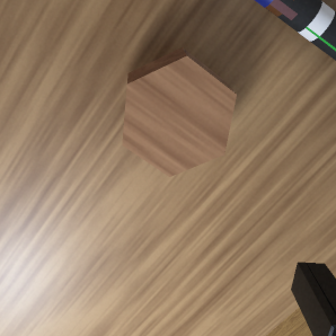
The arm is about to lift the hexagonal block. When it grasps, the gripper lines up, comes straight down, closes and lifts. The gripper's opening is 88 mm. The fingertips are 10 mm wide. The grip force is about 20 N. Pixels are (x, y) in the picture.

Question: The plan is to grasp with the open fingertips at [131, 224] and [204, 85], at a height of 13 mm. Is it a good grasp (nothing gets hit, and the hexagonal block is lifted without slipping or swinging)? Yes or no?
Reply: No
